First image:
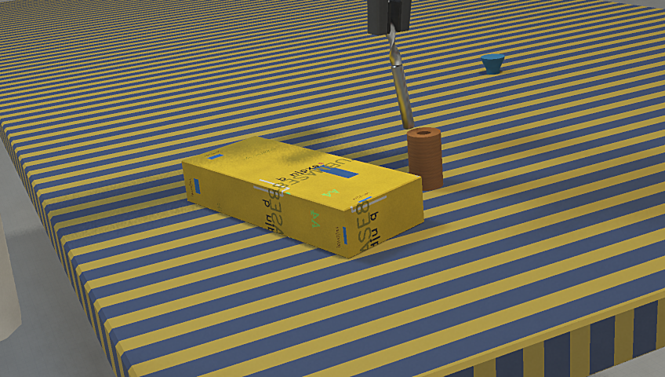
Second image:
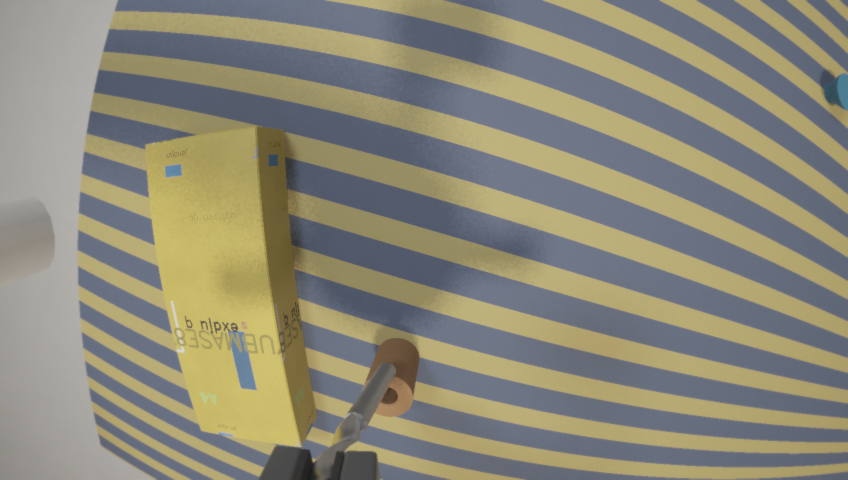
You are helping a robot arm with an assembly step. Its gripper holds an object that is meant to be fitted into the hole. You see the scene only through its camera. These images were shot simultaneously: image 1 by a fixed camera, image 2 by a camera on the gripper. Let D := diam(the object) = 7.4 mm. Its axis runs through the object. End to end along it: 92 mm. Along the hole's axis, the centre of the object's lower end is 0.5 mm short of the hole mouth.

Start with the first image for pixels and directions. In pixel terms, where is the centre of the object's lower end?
(409, 127)
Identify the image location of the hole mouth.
(423, 132)
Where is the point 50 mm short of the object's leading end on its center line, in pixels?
(393, 51)
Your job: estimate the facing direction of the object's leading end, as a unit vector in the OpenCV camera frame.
[0.22, 0.92, 0.33]
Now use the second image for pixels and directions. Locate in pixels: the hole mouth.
(387, 396)
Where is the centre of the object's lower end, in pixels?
(387, 370)
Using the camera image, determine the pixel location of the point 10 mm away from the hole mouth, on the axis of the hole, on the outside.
(383, 410)
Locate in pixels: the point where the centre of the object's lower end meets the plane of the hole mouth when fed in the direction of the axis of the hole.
(387, 369)
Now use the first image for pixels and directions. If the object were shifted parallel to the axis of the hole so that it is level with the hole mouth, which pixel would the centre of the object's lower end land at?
(409, 128)
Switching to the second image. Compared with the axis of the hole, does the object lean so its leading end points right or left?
right
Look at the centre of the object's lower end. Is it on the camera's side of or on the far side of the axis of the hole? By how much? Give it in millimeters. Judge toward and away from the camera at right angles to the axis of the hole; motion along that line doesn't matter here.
camera's side, 12.8 mm
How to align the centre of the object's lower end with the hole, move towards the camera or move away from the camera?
away
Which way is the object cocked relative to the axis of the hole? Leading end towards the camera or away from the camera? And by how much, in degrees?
away, 4 deg
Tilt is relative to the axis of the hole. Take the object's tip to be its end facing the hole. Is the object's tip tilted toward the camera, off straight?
No.
